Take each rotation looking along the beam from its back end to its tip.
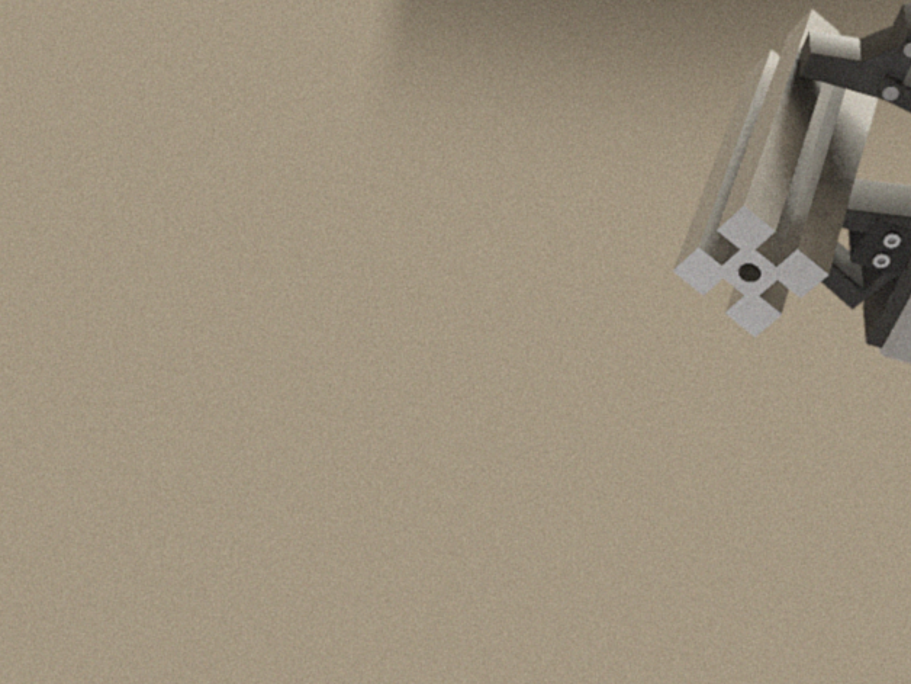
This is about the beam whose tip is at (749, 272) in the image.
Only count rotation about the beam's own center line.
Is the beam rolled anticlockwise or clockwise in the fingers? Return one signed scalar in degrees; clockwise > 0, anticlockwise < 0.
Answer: -20
